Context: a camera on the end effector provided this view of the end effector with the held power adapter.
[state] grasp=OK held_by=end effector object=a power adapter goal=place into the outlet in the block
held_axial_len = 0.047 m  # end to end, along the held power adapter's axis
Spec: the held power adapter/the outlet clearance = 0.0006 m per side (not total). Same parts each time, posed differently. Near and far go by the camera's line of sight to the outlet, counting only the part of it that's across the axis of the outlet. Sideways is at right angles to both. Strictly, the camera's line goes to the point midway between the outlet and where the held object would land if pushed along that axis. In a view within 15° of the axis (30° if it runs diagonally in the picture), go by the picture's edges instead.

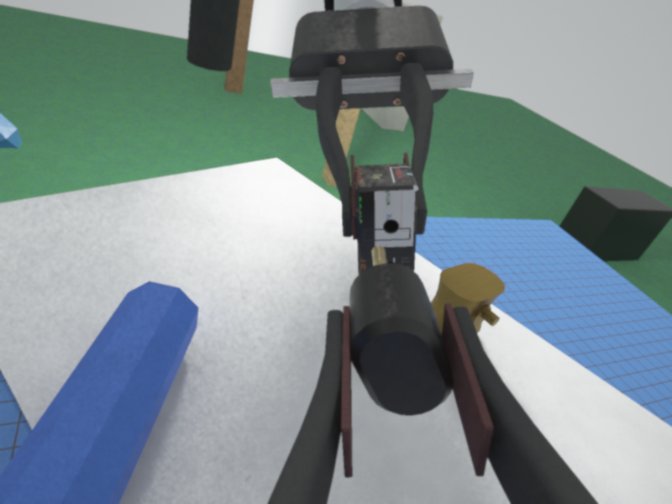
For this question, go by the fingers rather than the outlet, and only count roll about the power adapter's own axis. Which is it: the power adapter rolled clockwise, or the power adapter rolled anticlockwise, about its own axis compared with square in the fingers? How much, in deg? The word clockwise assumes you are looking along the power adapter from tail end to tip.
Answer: 20 degrees anticlockwise

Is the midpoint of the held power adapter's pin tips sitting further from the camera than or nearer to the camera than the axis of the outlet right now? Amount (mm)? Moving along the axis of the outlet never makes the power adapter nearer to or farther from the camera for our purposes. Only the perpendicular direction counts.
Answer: 5.3 mm nearer

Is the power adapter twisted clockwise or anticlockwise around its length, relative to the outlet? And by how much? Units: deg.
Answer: 20 degrees anticlockwise

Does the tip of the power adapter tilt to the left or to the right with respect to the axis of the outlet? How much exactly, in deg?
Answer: 0 degrees

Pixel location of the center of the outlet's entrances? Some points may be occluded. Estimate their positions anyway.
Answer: (390, 248)

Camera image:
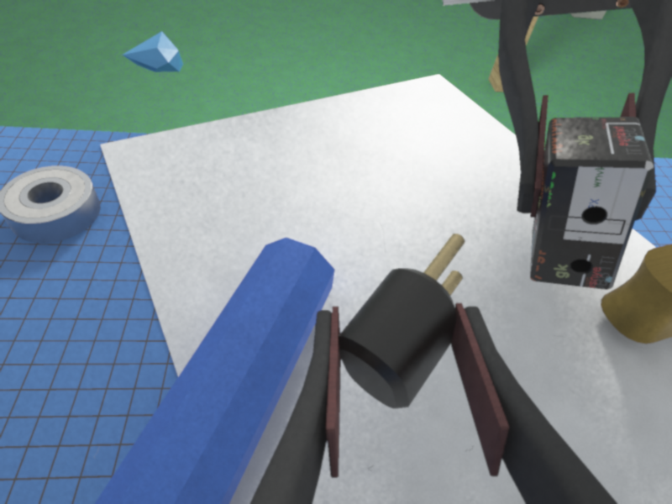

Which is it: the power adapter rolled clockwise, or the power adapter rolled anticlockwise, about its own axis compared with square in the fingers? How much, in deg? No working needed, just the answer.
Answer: 10 degrees anticlockwise

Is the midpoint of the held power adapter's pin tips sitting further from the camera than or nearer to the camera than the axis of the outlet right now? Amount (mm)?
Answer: 2.3 mm further

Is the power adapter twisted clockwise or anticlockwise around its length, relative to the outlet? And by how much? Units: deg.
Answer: 5 degrees clockwise

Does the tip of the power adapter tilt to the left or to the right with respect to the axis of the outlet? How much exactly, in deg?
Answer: 22 degrees right

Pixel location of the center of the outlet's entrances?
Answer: (587, 242)

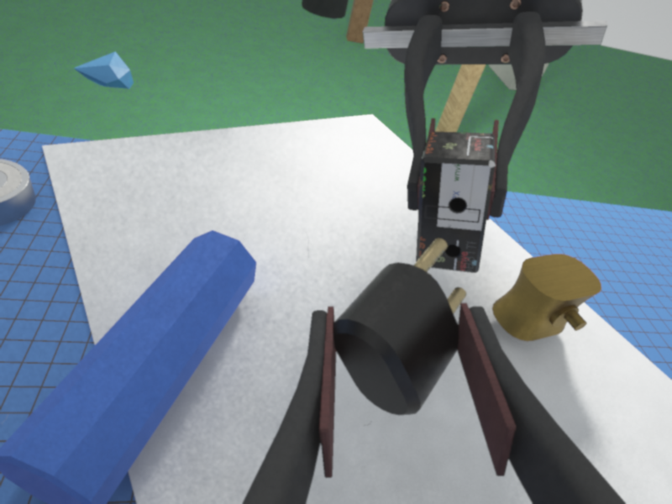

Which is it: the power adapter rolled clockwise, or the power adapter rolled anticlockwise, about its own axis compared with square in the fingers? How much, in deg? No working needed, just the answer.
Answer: 28 degrees anticlockwise

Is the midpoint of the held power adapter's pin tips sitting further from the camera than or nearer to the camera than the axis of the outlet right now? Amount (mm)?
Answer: 2.9 mm further

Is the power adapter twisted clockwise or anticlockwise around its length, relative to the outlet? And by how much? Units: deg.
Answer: 24 degrees anticlockwise

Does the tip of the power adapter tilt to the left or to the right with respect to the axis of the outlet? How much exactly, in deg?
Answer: 21 degrees right

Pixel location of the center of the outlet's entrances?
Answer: (455, 229)

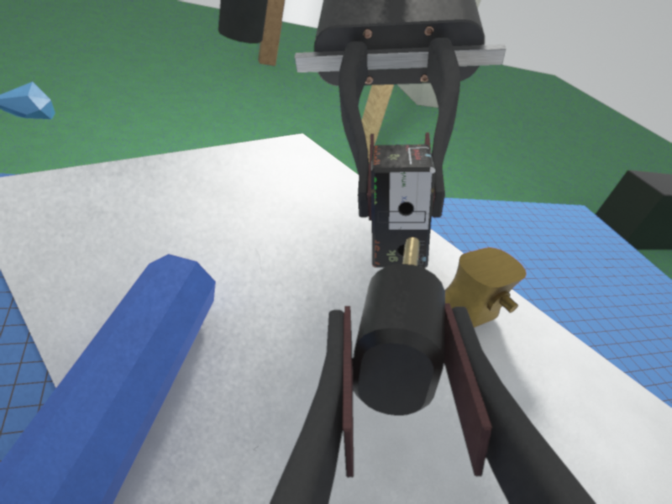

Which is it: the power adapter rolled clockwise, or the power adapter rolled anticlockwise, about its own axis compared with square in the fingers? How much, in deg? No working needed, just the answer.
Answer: 6 degrees clockwise

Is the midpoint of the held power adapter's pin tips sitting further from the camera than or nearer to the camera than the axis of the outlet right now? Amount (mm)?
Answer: 3.1 mm nearer

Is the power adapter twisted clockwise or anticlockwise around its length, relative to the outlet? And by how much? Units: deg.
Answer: 7 degrees clockwise

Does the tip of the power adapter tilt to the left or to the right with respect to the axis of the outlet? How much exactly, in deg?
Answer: 7 degrees right

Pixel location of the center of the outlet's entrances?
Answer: (405, 230)

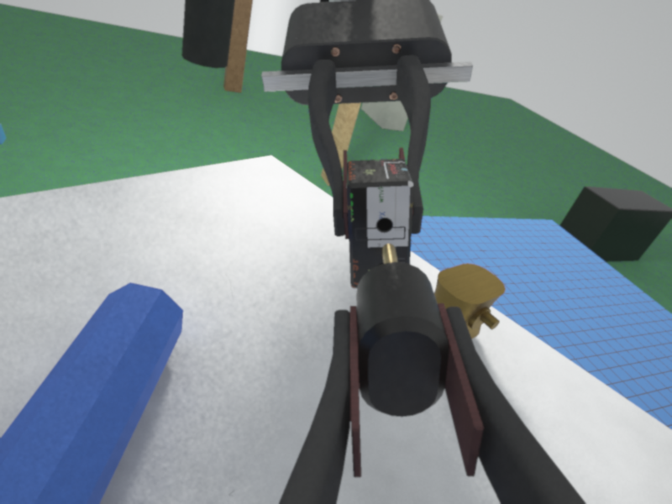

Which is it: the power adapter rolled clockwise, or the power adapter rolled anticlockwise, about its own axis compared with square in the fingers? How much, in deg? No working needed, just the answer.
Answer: 0 degrees

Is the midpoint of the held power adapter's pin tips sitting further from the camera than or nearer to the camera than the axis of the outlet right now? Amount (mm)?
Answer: 0.0 mm

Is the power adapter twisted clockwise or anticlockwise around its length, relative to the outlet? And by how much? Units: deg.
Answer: 0 degrees

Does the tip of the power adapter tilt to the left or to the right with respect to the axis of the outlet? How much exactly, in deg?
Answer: 0 degrees

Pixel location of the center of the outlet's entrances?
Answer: (384, 248)

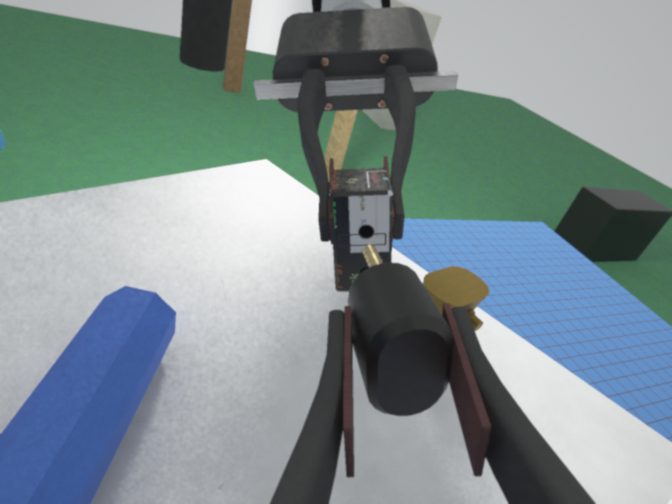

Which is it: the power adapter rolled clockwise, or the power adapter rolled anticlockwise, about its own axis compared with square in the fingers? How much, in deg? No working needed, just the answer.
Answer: 0 degrees

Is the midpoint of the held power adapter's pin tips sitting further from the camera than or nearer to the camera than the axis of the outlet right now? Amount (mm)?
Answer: 5.4 mm nearer

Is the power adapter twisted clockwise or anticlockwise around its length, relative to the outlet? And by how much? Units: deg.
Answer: 0 degrees

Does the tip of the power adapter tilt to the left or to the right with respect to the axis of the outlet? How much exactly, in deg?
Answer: 10 degrees left

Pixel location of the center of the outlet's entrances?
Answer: (366, 253)

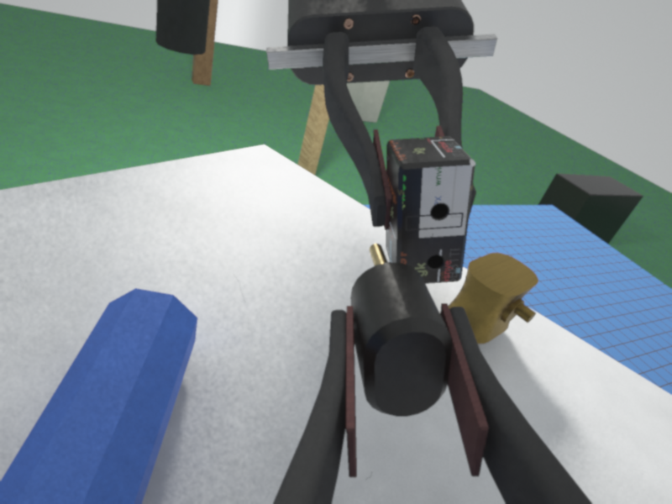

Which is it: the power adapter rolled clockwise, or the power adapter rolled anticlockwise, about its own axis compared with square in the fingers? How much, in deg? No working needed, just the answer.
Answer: 0 degrees

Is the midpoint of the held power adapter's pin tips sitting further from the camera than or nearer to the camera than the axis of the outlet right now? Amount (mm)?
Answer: 4.7 mm further

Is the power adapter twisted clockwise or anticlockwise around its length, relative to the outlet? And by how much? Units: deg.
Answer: 0 degrees

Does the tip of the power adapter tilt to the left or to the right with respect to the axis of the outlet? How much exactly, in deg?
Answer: 3 degrees left

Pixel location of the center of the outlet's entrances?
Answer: (437, 238)
